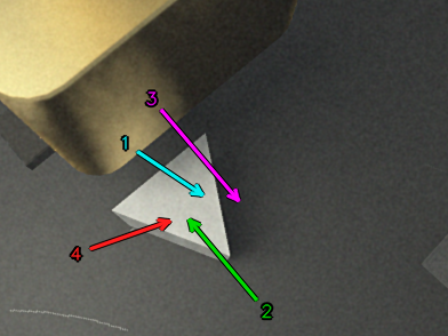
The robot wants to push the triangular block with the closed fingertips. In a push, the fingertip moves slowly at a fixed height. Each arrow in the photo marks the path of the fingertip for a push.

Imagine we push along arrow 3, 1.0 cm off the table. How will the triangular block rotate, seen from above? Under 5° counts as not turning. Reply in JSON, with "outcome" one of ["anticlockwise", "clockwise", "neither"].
{"outcome": "clockwise"}
